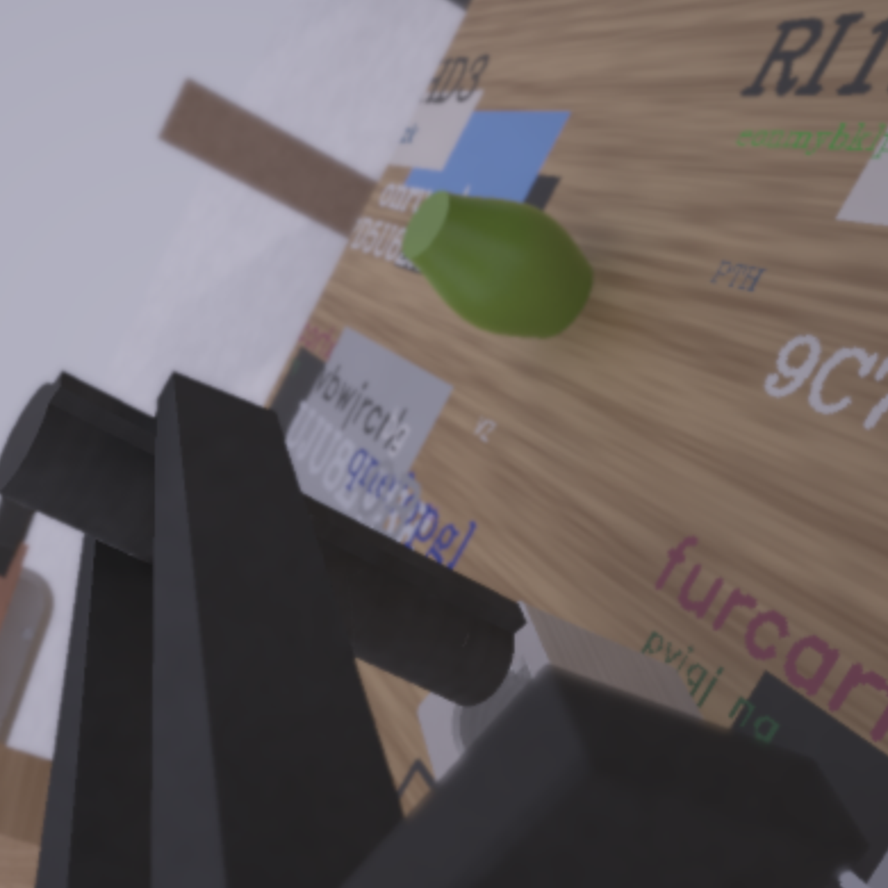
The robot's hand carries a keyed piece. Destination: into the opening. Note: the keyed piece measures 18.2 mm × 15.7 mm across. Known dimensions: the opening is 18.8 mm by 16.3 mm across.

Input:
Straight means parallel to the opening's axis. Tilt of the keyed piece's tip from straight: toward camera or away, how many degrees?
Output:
Away, 2°

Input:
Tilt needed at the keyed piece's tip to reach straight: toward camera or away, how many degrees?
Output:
Toward, 2°

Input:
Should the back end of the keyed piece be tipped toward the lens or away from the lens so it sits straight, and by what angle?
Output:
Away from the lens, 2°

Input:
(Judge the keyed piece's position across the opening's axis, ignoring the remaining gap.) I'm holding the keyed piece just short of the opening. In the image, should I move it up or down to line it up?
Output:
down

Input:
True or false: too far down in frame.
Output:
False

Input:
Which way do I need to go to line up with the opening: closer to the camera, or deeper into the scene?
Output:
Deeper into the scene.

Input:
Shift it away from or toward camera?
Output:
Away

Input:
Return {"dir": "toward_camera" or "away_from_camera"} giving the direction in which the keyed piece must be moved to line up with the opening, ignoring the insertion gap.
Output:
{"dir": "away_from_camera"}

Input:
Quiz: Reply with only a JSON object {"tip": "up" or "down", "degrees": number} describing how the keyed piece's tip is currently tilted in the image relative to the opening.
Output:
{"tip": "down", "degrees": 3}

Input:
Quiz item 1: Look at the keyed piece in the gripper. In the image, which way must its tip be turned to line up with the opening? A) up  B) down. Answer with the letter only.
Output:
A
